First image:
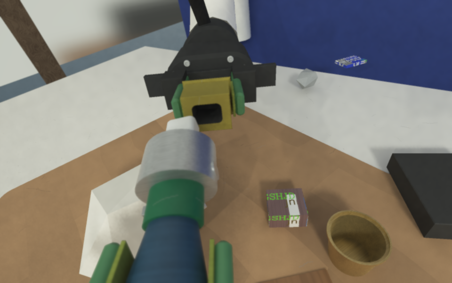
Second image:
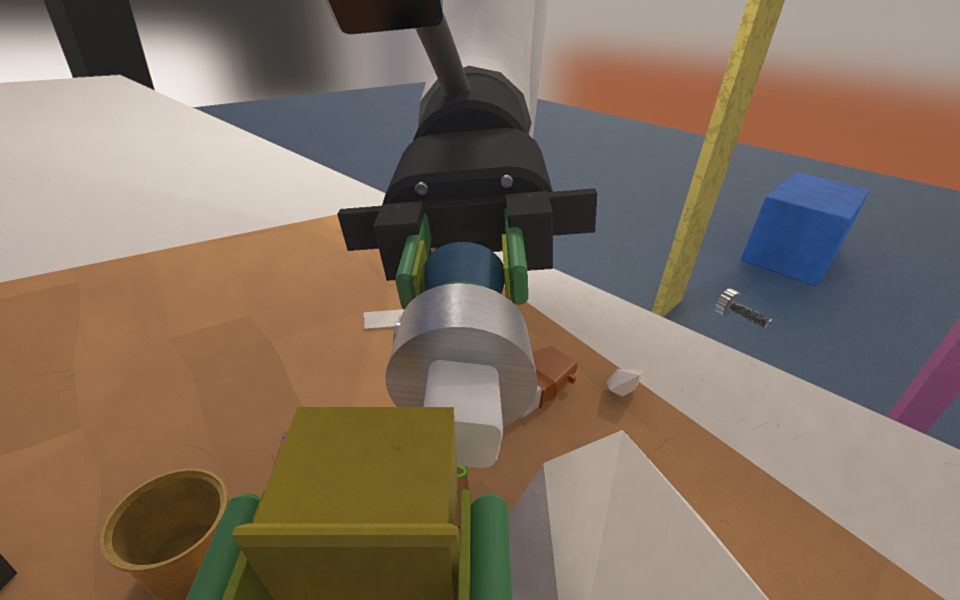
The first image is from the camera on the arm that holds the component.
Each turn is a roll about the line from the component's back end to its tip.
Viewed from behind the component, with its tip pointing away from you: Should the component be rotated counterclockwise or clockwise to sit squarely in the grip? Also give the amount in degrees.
13° clockwise

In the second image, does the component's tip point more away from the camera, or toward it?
toward

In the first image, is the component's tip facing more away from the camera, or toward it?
away

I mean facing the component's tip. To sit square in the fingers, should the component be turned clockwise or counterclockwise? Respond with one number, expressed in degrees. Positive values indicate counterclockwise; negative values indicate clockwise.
+13

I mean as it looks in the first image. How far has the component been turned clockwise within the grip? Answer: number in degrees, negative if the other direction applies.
-13
